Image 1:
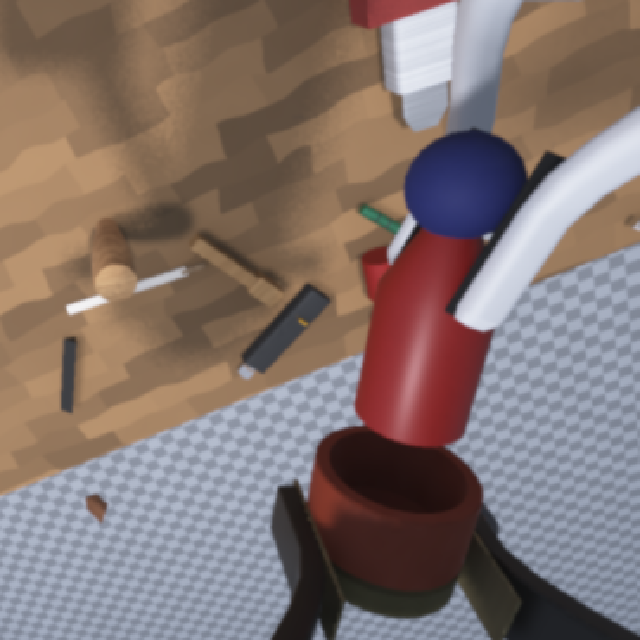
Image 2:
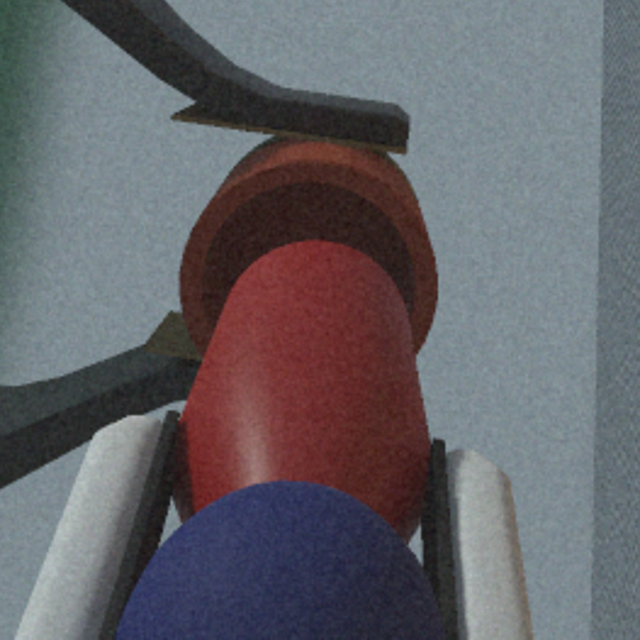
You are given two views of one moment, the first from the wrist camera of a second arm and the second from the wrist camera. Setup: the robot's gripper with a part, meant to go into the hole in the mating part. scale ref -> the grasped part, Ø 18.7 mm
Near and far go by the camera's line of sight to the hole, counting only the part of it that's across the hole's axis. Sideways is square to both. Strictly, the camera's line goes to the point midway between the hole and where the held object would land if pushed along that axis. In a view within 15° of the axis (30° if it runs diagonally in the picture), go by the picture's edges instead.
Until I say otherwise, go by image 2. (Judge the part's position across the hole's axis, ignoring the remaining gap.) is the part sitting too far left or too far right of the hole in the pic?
too far right
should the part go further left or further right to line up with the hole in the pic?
further left
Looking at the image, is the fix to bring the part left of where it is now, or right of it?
The fix is to bring it left.
